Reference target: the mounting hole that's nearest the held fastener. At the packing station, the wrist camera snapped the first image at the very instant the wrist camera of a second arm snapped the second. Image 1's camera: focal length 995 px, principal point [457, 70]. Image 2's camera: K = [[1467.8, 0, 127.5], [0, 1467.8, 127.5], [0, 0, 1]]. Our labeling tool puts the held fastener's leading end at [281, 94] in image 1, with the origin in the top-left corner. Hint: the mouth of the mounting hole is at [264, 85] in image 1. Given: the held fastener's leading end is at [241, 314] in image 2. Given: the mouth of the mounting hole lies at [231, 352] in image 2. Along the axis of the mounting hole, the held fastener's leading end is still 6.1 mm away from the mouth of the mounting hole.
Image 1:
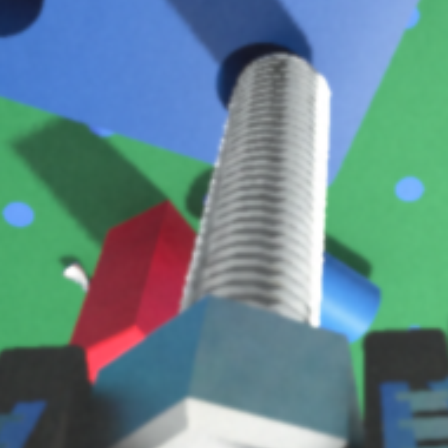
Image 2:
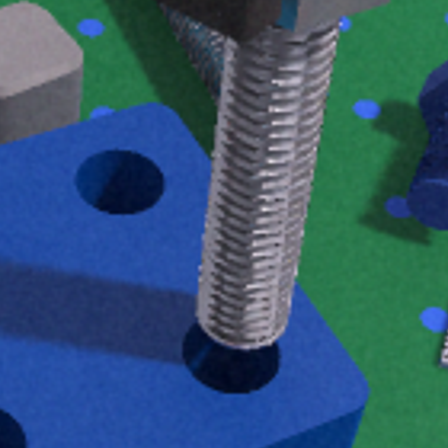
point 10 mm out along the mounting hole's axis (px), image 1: [260, 112]
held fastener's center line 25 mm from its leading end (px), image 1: [271, 167]
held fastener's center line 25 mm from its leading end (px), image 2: [256, 214]
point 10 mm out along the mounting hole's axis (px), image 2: [238, 316]
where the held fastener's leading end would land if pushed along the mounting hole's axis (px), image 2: [237, 337]
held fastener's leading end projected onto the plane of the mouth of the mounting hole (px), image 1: [283, 78]
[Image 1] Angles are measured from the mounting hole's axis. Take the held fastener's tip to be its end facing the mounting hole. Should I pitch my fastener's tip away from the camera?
No.
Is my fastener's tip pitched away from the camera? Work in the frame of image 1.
Yes.
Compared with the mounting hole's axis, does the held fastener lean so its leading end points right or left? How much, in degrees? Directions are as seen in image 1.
1° right
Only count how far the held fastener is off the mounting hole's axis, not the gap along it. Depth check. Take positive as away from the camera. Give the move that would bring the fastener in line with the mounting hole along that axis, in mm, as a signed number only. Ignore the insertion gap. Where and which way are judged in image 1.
+2
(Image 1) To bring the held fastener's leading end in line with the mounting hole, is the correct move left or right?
left
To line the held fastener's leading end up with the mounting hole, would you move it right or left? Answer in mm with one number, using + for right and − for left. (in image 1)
-3
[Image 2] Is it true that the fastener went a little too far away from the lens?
Yes
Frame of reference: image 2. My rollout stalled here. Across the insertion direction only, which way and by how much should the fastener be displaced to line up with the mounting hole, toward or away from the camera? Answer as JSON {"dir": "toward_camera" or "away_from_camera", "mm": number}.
{"dir": "toward_camera", "mm": 4}
